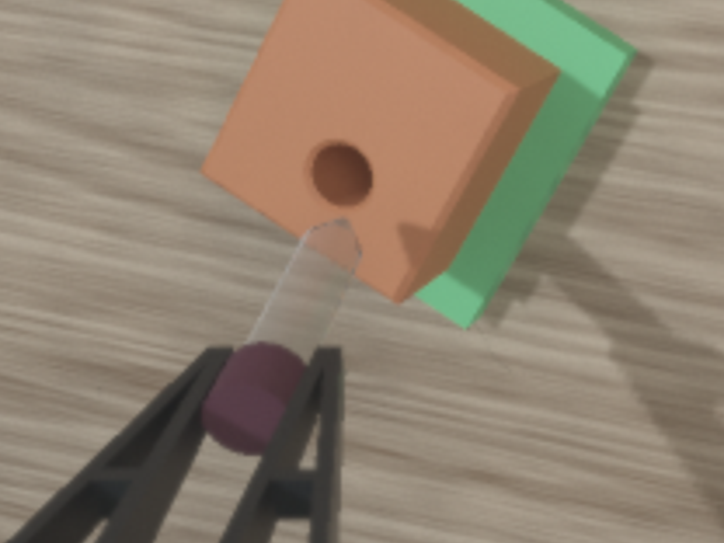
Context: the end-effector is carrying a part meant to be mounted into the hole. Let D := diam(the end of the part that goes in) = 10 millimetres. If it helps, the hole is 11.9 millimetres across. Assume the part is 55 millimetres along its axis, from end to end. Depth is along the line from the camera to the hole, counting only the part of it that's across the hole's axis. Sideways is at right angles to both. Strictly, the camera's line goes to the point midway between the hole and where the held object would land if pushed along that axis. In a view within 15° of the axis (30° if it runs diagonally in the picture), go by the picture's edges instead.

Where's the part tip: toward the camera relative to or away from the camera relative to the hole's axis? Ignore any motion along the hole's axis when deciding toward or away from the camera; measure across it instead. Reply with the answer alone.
Toward
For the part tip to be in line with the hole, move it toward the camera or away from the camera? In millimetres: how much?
Away, 3.6 mm
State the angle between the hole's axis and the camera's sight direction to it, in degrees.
30°
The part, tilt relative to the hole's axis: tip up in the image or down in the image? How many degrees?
Up, 18°
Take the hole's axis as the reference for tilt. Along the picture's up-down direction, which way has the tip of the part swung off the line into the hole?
Upward
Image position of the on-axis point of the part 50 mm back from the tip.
[257, 399]
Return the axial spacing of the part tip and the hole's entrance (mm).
12.5 mm
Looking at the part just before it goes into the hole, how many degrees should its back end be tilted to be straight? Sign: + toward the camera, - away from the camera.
-4°
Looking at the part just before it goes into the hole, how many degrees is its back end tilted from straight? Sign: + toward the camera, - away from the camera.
+4°
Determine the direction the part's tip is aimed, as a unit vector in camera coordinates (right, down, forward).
[0.00, -0.47, 0.89]
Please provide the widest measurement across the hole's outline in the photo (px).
66 px
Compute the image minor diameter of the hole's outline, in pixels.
58 px
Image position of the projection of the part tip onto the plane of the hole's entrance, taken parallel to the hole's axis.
[376, 206]
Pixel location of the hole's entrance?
[339, 177]
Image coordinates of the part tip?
[344, 224]
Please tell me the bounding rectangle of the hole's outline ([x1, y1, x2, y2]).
[309, 144, 369, 208]
